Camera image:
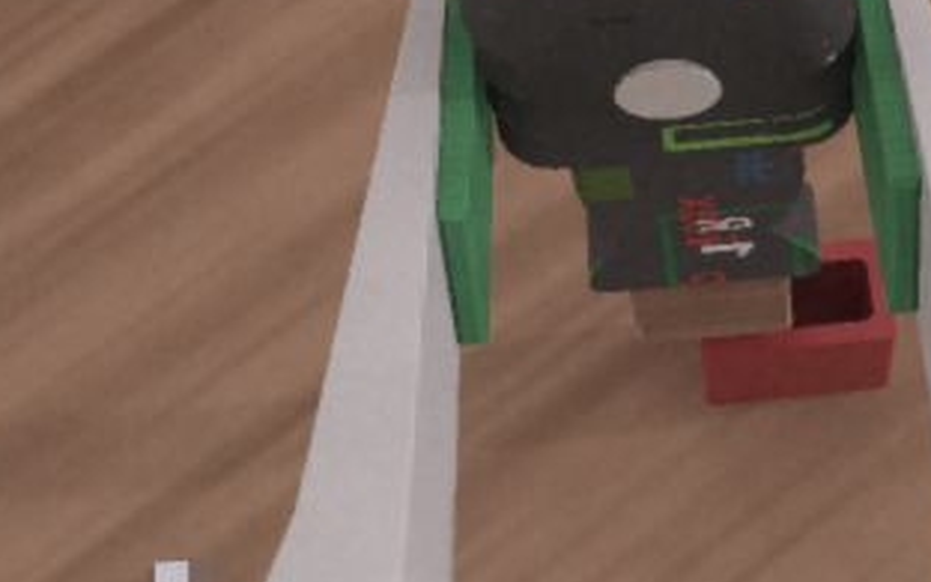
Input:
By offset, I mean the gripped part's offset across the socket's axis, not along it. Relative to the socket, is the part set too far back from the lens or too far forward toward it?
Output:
Too far forward toward the lens, 1.2 mm.
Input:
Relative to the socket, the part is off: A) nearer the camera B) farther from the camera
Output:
A
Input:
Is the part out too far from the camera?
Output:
No
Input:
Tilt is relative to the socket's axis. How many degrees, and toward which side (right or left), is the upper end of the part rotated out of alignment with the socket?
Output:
2° to the left
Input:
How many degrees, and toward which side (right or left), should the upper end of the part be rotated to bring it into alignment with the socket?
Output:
2° to the right
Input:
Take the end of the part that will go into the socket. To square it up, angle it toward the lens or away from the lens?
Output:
Away from the lens
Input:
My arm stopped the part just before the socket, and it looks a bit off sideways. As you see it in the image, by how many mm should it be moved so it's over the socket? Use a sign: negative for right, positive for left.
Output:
-7.5 mm
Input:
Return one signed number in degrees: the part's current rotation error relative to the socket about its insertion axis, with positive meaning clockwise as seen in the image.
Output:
2
